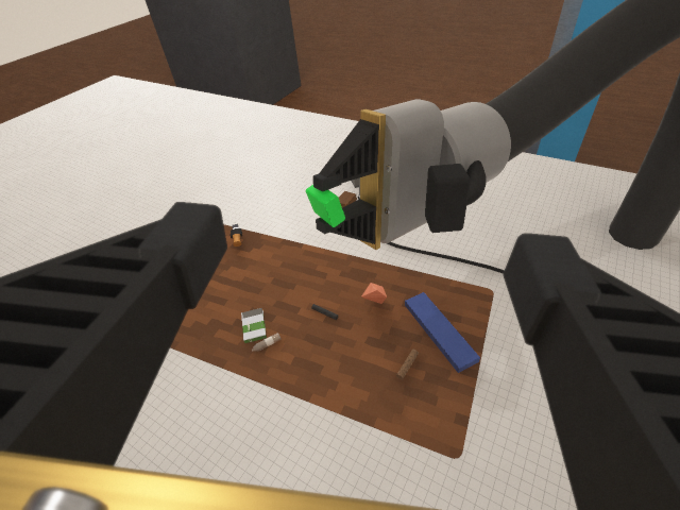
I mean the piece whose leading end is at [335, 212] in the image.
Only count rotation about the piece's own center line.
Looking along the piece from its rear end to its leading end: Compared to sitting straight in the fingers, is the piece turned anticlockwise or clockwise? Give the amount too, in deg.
Clockwise, 19 deg
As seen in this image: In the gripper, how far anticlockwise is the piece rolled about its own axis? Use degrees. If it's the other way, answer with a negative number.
19
